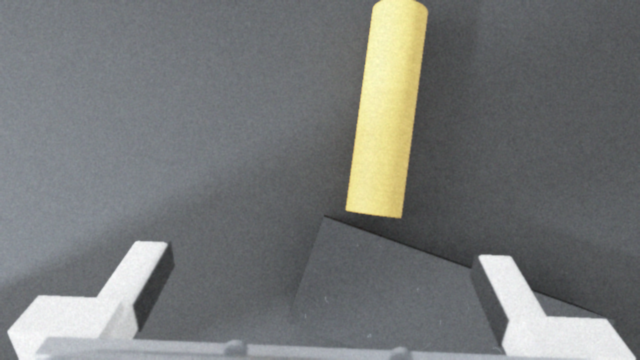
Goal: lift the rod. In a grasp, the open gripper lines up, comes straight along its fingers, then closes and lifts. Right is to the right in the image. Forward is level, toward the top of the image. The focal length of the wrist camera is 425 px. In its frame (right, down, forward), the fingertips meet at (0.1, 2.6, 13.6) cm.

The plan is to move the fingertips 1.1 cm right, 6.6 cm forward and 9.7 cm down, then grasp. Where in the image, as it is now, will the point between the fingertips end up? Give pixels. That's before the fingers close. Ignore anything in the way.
(341, 115)

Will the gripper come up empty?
No
